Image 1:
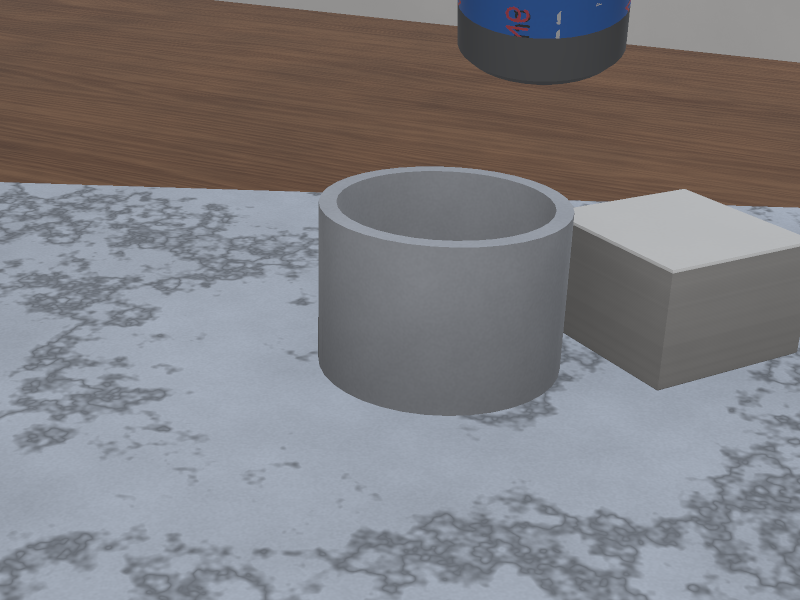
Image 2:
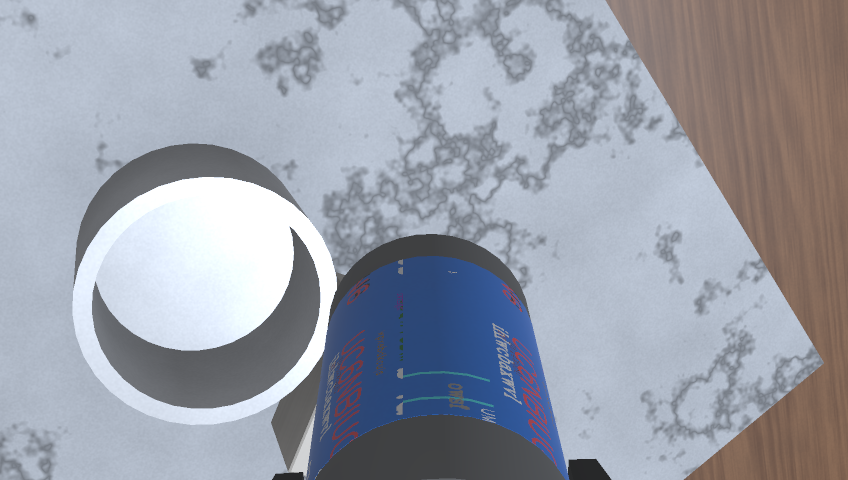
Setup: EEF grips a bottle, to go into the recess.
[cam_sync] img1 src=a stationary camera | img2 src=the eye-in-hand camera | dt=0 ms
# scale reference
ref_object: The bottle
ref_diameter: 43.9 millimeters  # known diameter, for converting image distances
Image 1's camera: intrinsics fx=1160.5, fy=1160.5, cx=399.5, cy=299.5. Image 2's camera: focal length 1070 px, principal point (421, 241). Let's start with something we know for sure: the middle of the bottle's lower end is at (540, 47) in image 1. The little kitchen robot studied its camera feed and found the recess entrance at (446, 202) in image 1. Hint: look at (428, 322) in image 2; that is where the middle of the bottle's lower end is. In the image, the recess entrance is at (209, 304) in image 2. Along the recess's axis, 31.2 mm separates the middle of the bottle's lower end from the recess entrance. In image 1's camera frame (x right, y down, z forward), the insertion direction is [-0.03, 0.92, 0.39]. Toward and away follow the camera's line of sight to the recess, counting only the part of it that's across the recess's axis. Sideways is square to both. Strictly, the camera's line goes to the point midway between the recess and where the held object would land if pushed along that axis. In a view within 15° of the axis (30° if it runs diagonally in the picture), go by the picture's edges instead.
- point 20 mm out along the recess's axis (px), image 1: (450, 122)
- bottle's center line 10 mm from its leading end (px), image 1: (542, 12)
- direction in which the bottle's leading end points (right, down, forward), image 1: [0.03, 0.77, 0.63]
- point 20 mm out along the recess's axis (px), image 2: (218, 334)
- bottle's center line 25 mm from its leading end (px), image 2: (431, 380)
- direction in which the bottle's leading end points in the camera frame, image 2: [-0.02, -0.39, 0.92]
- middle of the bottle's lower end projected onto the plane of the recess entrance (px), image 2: (393, 279)
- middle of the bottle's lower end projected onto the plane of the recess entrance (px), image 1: (532, 162)
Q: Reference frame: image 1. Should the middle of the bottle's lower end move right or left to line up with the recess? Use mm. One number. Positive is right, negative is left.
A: -21.3
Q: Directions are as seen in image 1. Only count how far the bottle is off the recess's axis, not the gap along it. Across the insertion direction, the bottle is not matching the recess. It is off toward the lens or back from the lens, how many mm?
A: Back from the lens, 39.6 mm.
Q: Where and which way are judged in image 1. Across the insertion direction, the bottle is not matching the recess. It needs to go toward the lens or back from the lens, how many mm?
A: Toward the lens, 39.6 mm.
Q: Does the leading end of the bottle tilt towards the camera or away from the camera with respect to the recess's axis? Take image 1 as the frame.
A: away
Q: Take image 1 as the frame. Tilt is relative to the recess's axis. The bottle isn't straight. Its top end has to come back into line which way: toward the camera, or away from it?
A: away
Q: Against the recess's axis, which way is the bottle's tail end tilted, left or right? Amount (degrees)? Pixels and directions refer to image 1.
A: 2° left
